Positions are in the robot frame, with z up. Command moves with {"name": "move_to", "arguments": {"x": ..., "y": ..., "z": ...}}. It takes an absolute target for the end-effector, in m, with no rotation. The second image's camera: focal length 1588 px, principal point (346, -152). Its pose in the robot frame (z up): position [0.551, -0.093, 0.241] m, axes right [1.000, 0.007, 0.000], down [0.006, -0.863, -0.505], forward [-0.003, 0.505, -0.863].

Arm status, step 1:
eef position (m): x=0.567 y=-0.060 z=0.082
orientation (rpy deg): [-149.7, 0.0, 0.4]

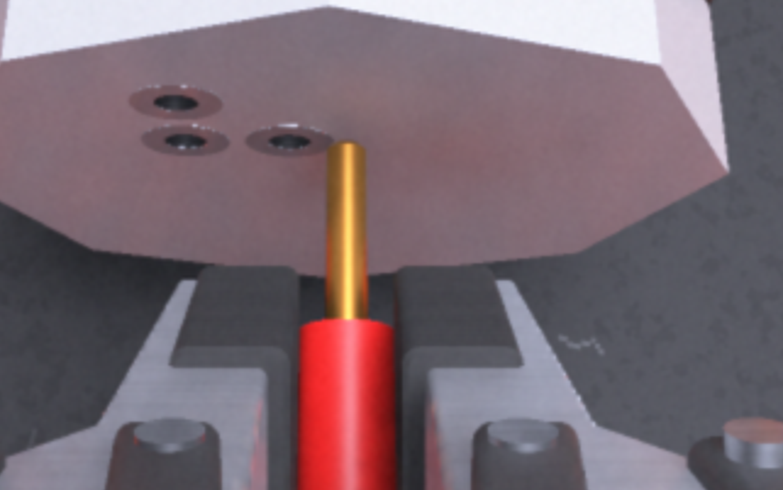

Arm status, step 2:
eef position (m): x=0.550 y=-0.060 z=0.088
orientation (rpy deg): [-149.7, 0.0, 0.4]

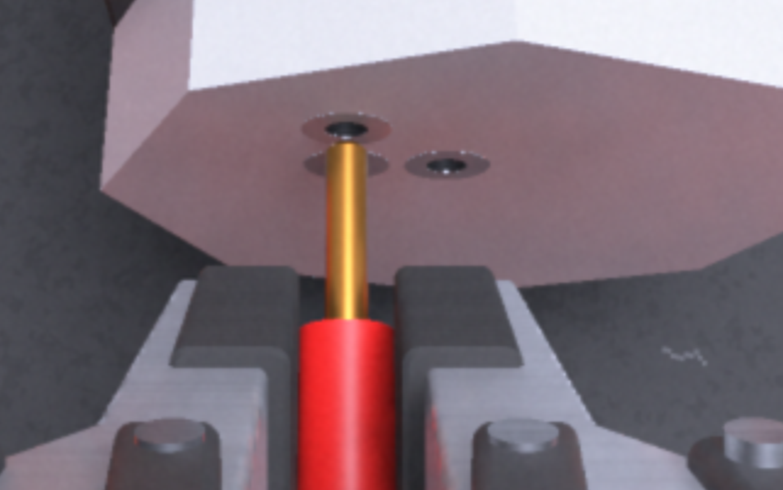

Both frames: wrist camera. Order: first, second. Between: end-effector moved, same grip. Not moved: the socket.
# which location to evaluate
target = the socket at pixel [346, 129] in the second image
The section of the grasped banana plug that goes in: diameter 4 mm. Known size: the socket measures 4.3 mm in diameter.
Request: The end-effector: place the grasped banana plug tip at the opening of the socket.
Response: {"name": "move_to", "arguments": {"x": 0.550, "y": -0.058, "z": 0.088}}
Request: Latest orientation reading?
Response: [-149.7, 0.0, 0.4]
